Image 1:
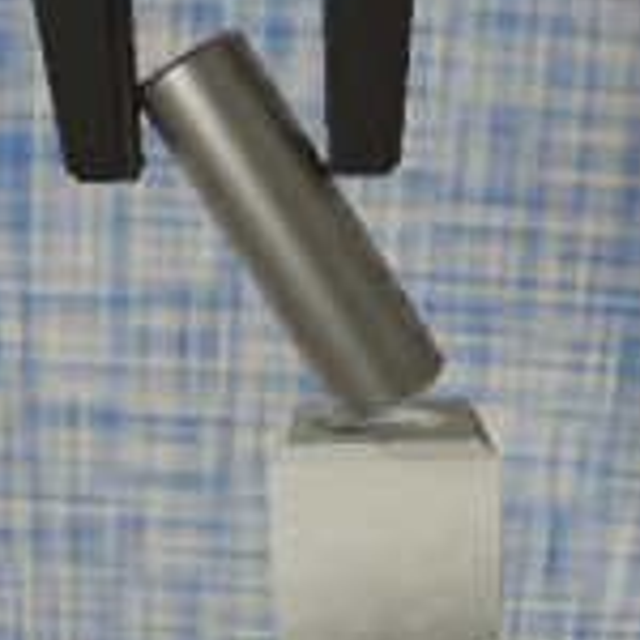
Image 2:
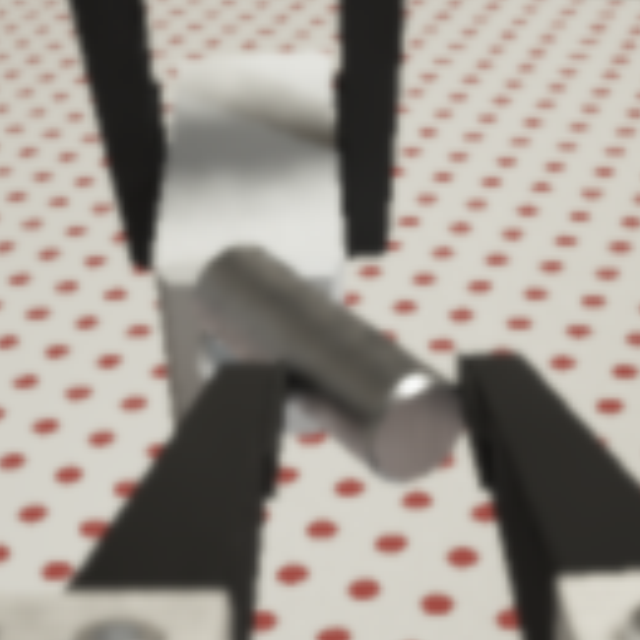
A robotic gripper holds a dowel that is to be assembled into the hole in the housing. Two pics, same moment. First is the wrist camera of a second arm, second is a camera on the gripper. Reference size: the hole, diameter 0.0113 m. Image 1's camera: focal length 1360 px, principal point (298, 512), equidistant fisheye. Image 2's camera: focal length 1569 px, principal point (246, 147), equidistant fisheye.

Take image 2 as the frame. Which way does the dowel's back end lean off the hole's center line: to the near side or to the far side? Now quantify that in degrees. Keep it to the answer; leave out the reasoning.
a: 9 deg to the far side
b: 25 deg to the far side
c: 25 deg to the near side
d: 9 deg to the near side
d

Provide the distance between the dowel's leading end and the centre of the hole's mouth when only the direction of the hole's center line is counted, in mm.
4.8 mm

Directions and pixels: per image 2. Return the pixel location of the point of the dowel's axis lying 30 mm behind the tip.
(388, 408)

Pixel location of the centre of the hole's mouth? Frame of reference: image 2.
(256, 355)

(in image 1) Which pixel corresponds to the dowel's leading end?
(396, 394)

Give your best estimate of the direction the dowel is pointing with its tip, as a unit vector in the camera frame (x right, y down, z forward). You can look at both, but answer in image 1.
[0.53, 0.80, 0.29]

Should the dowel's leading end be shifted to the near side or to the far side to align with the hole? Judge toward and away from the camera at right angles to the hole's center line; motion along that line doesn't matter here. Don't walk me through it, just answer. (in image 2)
far side

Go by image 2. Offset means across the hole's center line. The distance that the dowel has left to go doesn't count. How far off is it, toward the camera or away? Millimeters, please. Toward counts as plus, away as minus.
+12.0 mm

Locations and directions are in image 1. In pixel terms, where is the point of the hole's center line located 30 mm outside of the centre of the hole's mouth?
(369, 116)

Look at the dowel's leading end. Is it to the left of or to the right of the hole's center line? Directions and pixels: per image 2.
left

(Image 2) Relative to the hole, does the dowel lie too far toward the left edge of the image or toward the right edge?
It lies too far toward the left edge.

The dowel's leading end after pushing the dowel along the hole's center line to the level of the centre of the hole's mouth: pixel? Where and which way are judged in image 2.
(236, 264)

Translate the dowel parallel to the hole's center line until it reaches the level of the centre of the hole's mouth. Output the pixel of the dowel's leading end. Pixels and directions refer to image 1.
(397, 447)

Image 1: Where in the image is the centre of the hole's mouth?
(379, 421)

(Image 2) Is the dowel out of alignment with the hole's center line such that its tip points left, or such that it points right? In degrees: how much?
left, 29 deg

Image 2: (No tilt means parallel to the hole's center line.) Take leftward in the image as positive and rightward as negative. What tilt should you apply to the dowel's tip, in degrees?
-29°

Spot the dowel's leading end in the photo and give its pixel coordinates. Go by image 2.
(235, 288)

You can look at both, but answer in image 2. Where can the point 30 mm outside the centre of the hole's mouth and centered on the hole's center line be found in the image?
(253, 531)
